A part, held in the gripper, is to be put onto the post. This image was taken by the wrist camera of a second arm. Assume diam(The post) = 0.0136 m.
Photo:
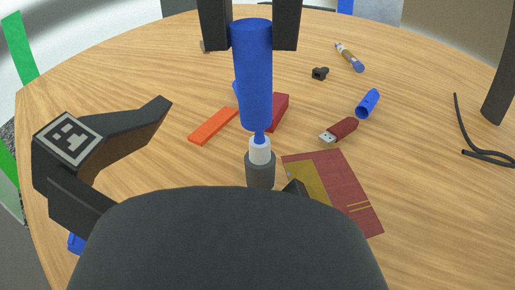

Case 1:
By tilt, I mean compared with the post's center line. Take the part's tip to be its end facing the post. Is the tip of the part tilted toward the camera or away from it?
away
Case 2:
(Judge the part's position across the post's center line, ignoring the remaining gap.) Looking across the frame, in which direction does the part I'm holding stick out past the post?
To the left.
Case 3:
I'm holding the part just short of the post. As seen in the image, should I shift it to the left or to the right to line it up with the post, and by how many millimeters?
To the right, 1 mm
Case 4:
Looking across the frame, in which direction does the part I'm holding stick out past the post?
To the left.
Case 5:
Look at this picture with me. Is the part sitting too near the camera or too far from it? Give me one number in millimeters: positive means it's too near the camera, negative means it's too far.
+2 mm
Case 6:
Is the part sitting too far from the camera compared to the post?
No
